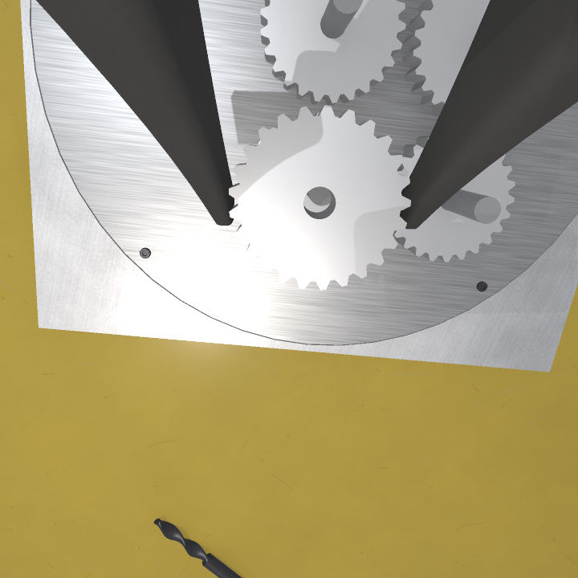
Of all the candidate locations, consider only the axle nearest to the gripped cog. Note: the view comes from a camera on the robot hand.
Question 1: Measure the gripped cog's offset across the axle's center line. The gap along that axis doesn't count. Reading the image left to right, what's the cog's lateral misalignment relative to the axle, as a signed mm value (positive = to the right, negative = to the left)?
-2.2 mm
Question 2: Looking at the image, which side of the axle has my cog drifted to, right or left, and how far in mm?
Left, 2.2 mm
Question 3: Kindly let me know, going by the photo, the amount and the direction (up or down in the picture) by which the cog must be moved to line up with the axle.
Up, 1.3 mm
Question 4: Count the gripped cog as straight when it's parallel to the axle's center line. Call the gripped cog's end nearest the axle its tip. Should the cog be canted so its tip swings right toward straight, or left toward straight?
Left
